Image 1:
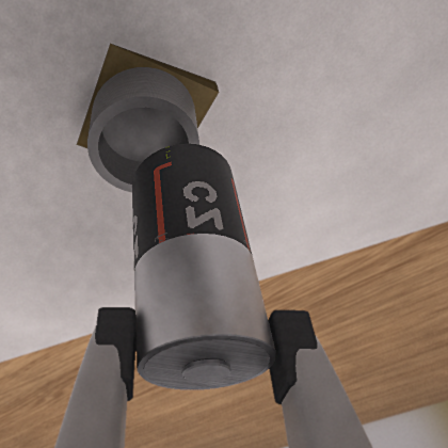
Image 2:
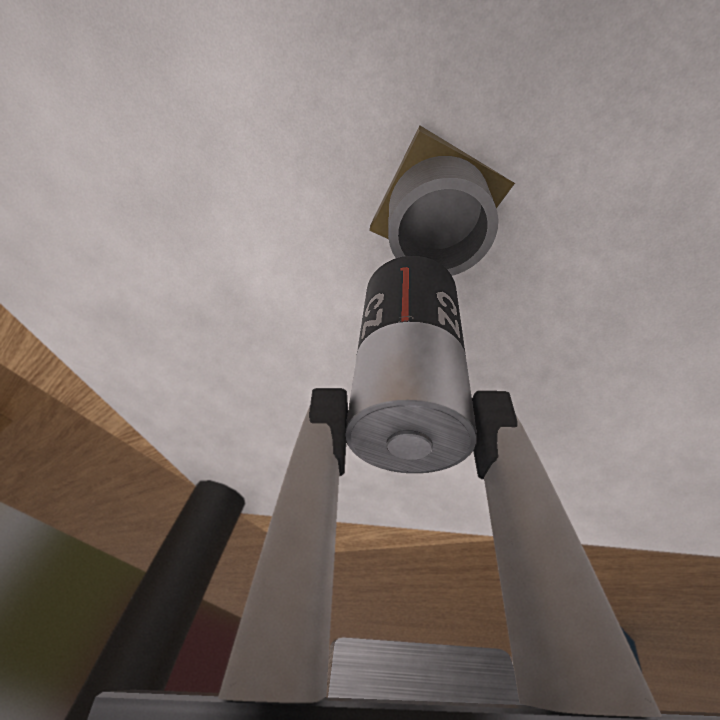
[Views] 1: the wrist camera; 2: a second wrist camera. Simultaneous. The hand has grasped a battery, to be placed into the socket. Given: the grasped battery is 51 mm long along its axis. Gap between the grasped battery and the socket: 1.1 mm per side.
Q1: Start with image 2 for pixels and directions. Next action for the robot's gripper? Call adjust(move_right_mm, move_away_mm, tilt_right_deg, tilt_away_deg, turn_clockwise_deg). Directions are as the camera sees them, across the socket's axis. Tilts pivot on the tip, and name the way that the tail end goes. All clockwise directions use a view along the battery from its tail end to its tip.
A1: adjust(11.2, -4.1, 2, 3, 0)
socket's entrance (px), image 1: (143, 150)
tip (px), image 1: (181, 185)
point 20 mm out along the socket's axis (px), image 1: (143, 193)
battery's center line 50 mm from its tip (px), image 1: (206, 367)
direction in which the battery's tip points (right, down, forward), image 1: [-0.04, -0.82, 0.57]
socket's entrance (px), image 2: (442, 233)
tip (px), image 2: (410, 295)
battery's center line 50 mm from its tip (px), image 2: (409, 442)
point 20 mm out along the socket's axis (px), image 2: (447, 268)
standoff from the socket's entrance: 24.5 mm
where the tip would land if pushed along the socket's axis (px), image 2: (408, 249)
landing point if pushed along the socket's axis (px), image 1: (177, 131)
